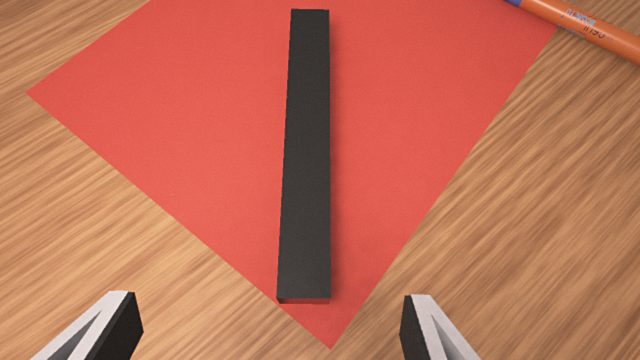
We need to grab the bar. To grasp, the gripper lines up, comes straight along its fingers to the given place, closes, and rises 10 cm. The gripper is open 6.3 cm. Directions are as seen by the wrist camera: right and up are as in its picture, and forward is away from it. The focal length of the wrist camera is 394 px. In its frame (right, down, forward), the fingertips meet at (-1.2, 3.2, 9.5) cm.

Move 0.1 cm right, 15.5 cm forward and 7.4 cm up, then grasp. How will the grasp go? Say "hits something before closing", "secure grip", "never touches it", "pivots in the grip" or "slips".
secure grip
